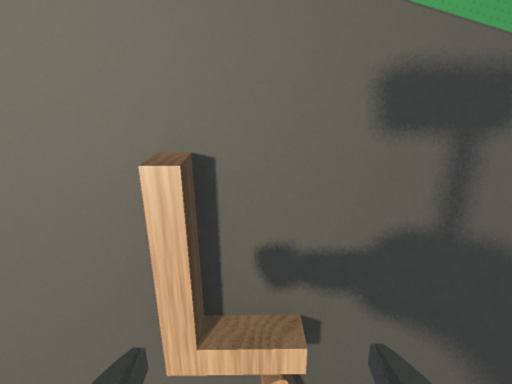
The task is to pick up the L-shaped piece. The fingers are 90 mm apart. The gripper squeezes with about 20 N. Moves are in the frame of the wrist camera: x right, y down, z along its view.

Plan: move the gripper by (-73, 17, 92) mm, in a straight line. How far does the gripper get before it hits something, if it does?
All the way
